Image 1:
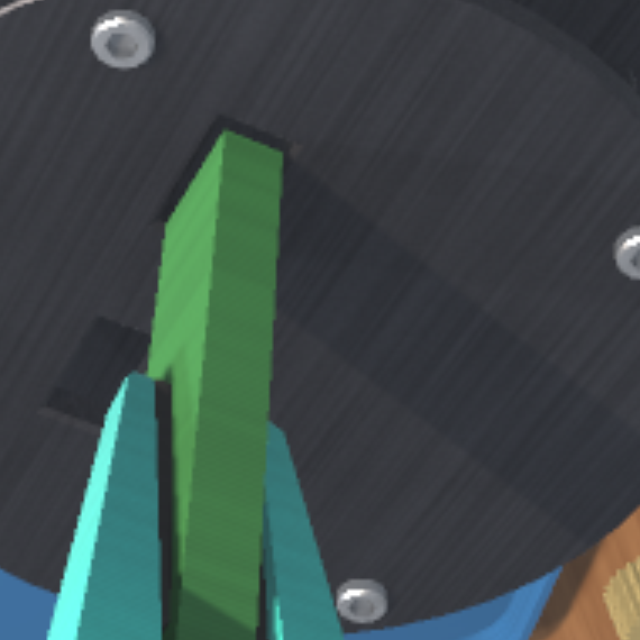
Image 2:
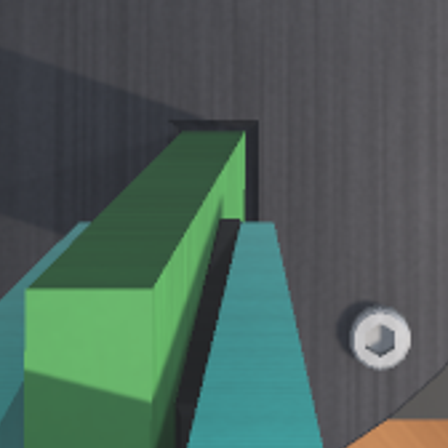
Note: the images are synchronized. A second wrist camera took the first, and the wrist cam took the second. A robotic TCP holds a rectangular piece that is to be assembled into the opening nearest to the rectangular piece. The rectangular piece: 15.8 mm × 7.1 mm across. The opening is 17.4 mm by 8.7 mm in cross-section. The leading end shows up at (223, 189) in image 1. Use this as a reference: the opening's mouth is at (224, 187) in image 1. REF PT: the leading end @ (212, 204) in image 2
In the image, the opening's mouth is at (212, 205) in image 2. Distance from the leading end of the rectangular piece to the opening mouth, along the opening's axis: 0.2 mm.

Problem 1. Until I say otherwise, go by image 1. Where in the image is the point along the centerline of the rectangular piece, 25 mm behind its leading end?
(208, 353)
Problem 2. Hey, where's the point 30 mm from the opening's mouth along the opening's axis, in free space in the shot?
(206, 387)
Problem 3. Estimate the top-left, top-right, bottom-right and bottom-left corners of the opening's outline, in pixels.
(222, 119), (293, 147), (226, 251), (157, 224)
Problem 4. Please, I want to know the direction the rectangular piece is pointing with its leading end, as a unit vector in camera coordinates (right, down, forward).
[0.06, -0.54, 0.84]
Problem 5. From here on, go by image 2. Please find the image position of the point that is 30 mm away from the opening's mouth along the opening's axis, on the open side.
(180, 266)
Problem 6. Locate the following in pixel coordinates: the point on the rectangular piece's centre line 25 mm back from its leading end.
(186, 251)
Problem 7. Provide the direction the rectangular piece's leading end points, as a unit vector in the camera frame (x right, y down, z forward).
[0.00, 0.04, 1.00]
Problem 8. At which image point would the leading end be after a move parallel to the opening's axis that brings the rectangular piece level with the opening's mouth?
(212, 203)
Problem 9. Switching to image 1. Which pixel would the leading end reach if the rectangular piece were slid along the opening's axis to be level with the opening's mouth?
(223, 188)
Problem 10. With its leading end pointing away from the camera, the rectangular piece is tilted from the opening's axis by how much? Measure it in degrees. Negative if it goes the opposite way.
0
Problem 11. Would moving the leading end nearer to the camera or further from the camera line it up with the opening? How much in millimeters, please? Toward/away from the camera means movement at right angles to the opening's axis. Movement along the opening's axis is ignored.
0.2 mm nearer
